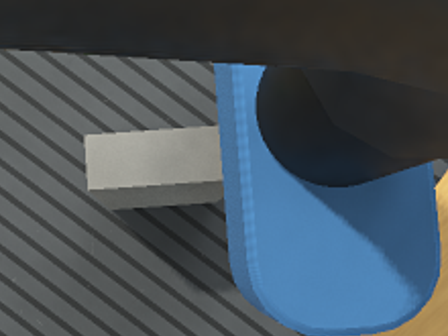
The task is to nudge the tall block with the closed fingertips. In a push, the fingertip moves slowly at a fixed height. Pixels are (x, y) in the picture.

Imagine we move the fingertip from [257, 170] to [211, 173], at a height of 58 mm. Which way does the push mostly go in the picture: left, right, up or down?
left

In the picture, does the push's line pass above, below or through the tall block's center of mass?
Through it

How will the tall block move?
It slides along with almost no turn.
